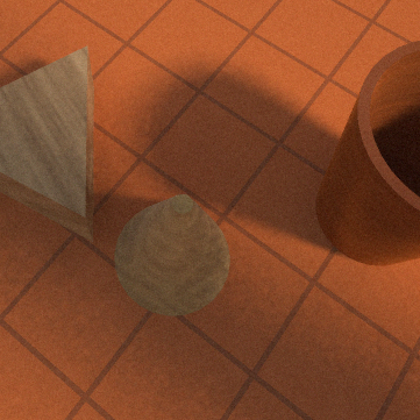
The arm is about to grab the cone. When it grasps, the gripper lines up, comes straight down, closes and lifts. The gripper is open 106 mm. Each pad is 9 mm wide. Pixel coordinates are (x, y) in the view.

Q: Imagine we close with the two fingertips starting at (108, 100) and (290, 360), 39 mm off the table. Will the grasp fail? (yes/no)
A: no
